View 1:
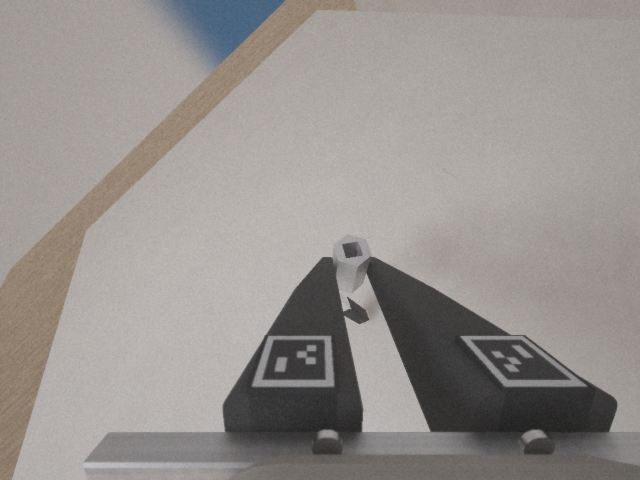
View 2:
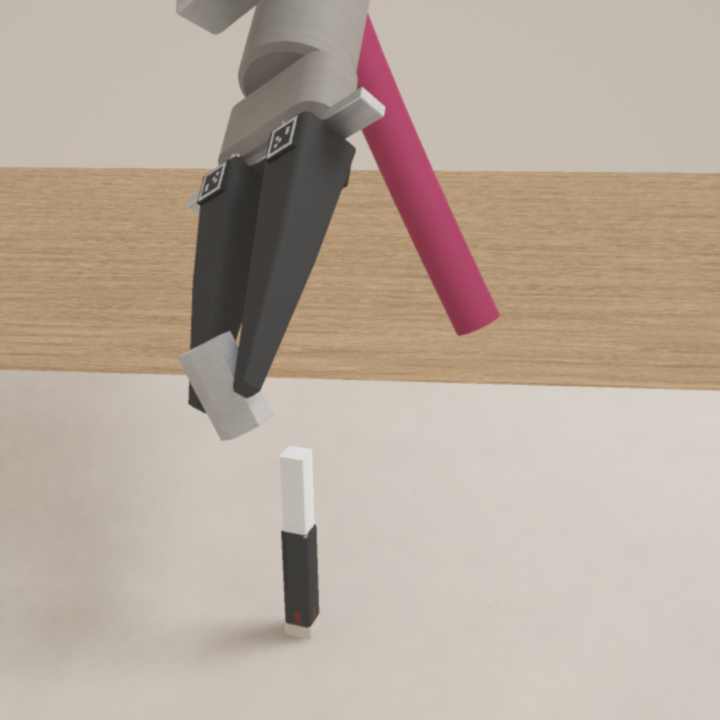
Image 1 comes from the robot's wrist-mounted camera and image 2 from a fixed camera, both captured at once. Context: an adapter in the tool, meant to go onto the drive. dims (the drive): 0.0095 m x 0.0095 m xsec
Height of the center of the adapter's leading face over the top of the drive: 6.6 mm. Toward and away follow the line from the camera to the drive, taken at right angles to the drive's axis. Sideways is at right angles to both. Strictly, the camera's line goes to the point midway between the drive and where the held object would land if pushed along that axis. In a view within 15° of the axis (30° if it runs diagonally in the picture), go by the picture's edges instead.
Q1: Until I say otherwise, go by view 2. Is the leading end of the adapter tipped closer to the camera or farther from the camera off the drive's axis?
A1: closer

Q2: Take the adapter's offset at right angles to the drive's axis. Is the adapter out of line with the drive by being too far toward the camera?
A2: No

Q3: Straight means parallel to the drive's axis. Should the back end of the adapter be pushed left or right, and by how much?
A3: Right, 24°

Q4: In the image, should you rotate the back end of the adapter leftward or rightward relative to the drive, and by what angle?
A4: Rightward, 24°
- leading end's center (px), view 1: (346, 279)
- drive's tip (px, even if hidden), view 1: (325, 293)
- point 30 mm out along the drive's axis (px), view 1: (303, 278)
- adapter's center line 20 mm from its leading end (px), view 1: (349, 264)
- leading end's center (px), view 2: (247, 428)
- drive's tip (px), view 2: (295, 452)
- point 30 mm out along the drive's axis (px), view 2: (292, 378)
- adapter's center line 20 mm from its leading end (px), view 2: (223, 381)
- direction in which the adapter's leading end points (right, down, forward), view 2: [0.45, 0.89, 0.13]
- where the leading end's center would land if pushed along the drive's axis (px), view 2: (248, 444)
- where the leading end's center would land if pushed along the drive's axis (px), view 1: (350, 282)
